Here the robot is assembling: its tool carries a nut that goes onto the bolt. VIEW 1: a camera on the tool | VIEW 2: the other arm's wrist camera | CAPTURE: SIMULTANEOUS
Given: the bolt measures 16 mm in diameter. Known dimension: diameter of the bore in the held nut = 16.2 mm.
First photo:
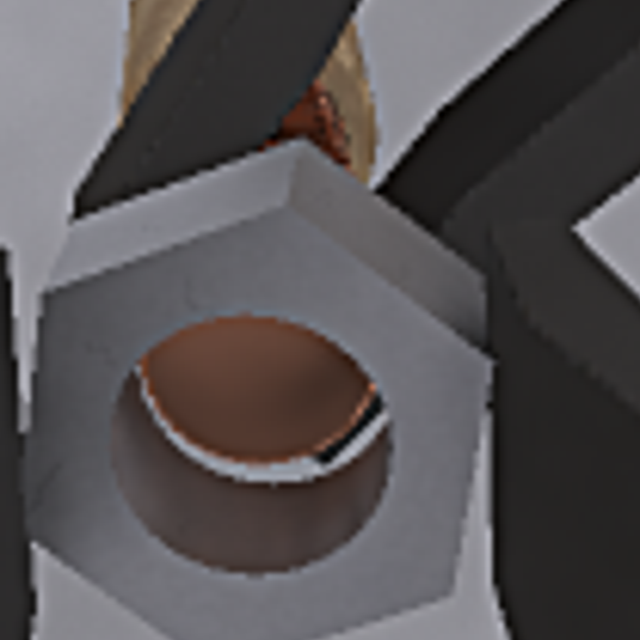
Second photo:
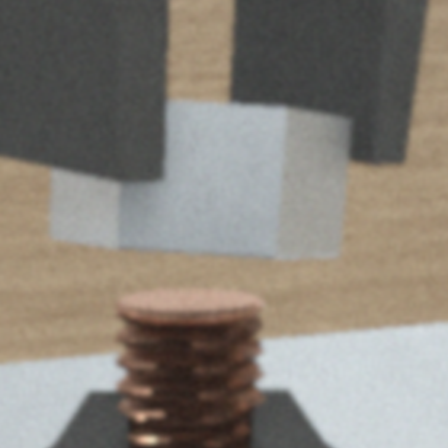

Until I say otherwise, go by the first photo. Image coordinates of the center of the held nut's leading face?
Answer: [269, 363]

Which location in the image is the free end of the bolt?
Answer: [261, 356]

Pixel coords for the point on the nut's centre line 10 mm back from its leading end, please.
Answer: [255, 423]

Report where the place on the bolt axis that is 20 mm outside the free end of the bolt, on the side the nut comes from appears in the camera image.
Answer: [268, 475]

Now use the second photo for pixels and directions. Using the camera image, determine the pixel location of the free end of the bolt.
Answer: [189, 299]

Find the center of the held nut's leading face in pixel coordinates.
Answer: [195, 248]

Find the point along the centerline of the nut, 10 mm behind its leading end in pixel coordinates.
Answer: [201, 146]

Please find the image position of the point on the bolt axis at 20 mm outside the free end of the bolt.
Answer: [187, 98]

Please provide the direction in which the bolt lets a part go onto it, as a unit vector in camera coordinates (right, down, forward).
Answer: [0.00, 0.96, 0.30]

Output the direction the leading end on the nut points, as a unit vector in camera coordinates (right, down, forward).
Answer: [-0.06, 0.97, 0.22]

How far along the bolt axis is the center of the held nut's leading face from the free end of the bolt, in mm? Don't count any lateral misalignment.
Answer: 5.4 mm

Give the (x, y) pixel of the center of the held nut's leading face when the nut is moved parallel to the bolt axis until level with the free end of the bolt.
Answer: [195, 301]

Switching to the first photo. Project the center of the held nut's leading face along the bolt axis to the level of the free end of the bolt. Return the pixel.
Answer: [267, 333]

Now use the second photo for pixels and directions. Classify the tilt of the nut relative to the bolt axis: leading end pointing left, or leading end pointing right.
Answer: left

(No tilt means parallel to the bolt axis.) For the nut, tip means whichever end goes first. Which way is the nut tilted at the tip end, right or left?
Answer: Left

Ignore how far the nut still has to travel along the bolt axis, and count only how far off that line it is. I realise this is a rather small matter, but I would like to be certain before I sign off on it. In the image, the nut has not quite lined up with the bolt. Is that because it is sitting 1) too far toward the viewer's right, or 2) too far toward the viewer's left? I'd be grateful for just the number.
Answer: 1

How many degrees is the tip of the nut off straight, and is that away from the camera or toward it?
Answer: 4°, toward the camera

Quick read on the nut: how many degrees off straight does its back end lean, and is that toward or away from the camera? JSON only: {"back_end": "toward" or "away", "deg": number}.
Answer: {"back_end": "away", "deg": 4}

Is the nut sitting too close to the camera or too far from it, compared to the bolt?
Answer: Too close

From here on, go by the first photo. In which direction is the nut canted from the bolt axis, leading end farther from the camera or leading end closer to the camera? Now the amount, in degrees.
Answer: closer, 1 deg

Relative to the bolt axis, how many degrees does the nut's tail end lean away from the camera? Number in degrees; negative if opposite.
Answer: 1
